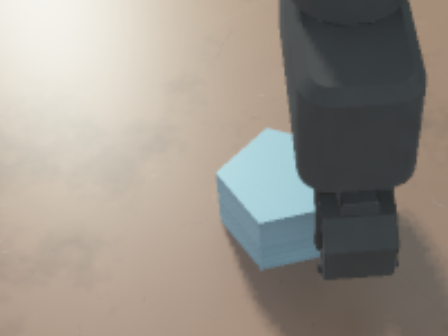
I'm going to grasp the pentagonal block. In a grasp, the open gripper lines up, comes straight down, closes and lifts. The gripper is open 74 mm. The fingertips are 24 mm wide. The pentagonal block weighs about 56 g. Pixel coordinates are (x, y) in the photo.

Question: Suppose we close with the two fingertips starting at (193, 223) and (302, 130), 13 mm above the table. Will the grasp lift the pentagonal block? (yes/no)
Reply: yes
